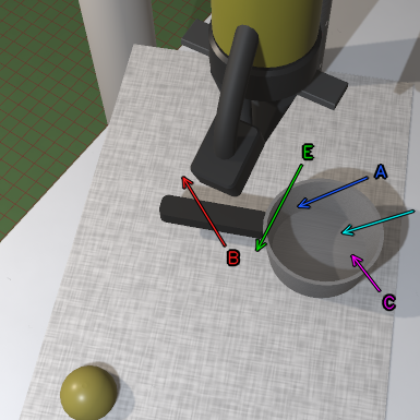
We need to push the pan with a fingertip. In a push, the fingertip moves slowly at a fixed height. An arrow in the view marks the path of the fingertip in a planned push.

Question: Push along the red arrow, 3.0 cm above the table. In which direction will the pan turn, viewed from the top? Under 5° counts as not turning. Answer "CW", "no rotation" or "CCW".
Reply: CW

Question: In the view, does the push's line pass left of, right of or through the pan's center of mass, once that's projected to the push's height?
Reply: Left of it

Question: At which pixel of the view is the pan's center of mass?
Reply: (311, 241)

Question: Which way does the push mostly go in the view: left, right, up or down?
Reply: up

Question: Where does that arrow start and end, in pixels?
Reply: From (224, 245) to (183, 177)
